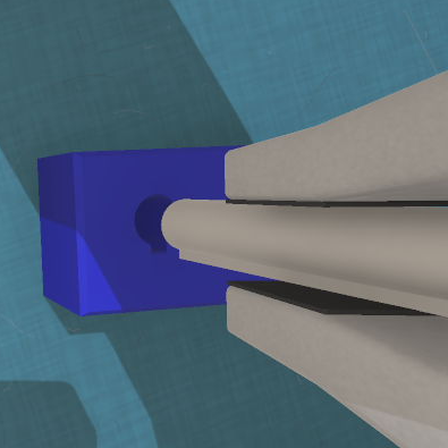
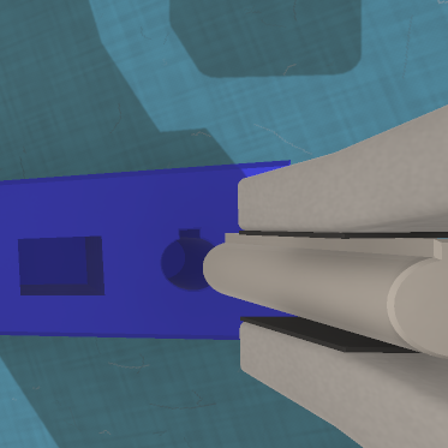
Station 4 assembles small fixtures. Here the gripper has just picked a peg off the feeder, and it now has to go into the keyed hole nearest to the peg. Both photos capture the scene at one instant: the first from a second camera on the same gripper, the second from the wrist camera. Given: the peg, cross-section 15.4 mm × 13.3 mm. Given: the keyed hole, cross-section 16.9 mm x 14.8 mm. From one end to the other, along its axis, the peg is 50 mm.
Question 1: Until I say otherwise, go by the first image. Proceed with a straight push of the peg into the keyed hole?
Not yet. Roll the peg 2° anticlockwise, as seen from its rear end. Shift the peg 4 mm away from the viewer. Then guide it straight in.
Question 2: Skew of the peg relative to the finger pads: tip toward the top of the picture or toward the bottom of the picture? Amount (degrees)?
Up, 1°
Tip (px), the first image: [183, 224]
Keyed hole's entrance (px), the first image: [158, 220]
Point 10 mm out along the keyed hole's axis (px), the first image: [187, 223]
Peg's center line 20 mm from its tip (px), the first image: [263, 233]
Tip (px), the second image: [233, 268]
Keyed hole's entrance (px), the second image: [192, 263]
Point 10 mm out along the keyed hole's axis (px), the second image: [210, 267]
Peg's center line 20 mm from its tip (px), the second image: [290, 278]
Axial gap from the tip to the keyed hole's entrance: 13 mm
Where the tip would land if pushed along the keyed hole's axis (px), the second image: [207, 263]
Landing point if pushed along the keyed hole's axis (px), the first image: [147, 220]
